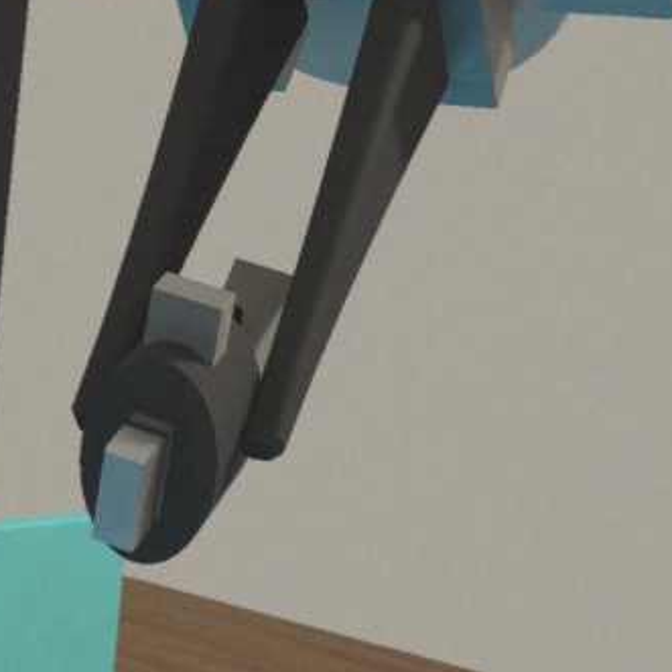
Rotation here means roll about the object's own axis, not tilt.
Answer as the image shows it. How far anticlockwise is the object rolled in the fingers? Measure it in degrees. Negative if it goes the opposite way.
-12
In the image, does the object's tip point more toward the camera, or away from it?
toward
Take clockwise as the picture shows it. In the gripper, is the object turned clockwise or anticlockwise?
clockwise
